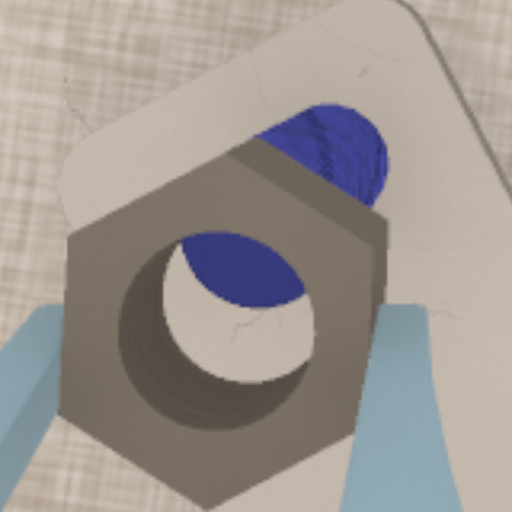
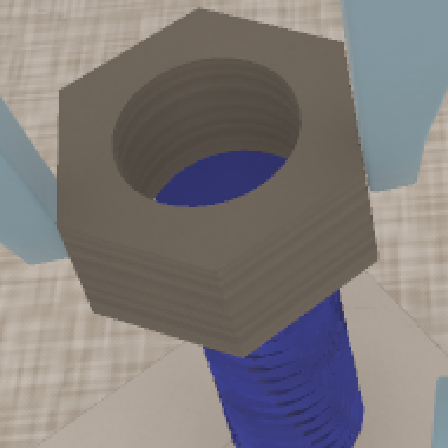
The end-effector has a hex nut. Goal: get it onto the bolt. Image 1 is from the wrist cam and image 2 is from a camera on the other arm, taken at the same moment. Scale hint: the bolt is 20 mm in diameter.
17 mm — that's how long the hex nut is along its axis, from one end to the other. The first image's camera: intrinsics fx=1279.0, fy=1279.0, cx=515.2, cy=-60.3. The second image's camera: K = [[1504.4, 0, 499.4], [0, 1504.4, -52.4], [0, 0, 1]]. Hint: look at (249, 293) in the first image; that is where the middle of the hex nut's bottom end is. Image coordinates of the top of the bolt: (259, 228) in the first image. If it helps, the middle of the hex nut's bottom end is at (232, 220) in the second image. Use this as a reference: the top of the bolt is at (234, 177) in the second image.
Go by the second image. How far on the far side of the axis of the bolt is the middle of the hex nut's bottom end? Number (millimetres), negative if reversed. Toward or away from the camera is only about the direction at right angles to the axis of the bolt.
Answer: -7.3
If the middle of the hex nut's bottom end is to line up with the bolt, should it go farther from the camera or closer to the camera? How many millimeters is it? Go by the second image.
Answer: Farther, 7.3 mm
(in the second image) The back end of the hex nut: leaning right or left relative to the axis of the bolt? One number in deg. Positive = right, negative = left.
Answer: 0
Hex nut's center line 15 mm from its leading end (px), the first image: (220, 326)
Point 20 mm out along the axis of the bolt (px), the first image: (221, 263)
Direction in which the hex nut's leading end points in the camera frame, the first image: [0.00, 0.05, 1.00]
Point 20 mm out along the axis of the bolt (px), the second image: (205, 69)
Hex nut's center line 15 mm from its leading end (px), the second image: (210, 140)
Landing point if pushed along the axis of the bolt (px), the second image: (234, 227)
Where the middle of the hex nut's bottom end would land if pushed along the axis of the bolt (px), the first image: (252, 291)
